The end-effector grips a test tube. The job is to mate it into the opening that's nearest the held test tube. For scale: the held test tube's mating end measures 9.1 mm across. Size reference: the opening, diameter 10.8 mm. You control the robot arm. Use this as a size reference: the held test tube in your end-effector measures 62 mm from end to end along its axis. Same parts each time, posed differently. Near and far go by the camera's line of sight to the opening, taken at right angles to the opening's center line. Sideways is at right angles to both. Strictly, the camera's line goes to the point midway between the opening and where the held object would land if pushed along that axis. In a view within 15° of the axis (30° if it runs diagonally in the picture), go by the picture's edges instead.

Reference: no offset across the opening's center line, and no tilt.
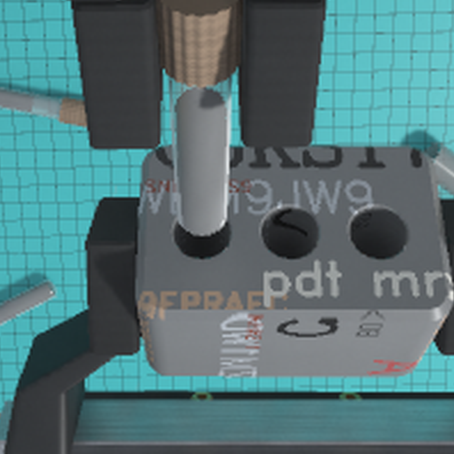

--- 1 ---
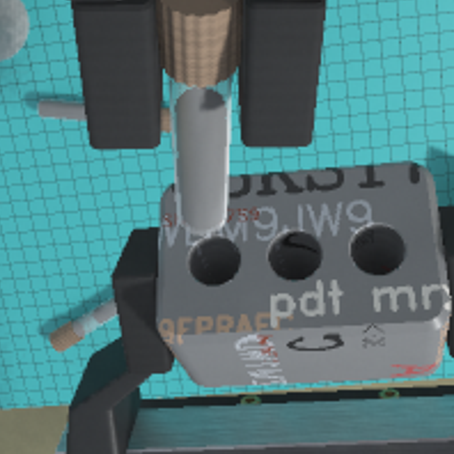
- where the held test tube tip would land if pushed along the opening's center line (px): [222, 264]

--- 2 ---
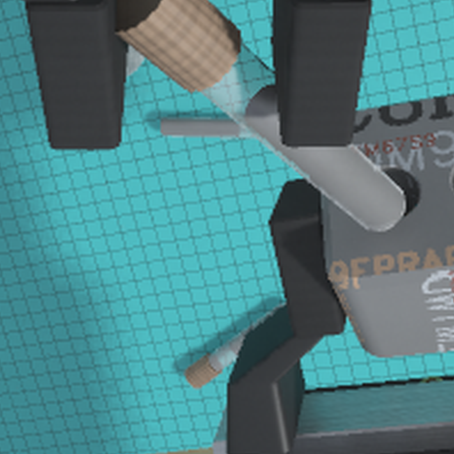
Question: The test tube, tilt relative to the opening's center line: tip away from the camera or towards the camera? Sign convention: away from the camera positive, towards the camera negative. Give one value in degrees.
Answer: -7
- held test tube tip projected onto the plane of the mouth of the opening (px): [385, 214]

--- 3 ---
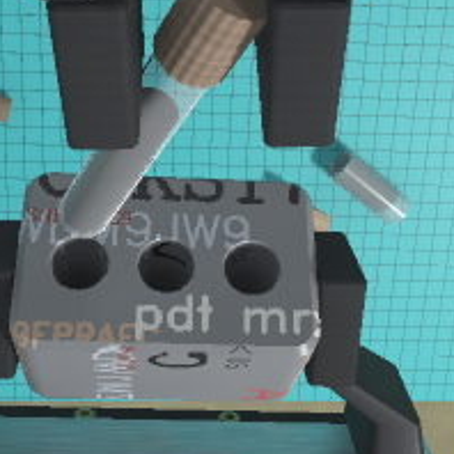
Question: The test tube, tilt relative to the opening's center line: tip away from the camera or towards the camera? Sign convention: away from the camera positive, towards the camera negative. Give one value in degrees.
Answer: -1
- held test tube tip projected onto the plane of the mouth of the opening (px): [84, 253]

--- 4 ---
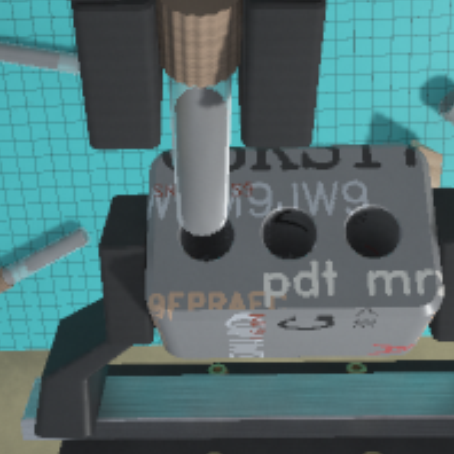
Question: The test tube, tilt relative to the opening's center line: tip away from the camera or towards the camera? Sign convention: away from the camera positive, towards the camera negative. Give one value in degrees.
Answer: -5
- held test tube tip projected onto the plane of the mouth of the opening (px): [207, 248]

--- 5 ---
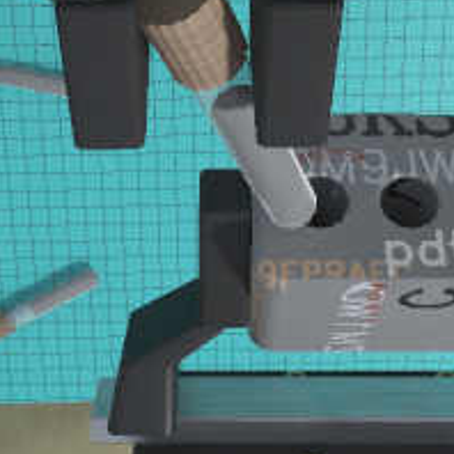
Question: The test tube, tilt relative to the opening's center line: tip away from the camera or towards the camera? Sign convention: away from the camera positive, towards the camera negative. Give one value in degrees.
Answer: 5
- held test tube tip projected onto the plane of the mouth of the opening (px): [292, 211]

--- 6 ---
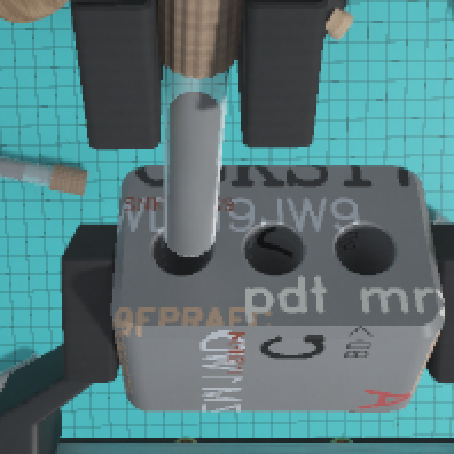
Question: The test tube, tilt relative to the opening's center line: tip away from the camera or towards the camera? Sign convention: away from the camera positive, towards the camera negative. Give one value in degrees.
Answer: 0
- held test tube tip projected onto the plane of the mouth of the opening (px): [189, 245]
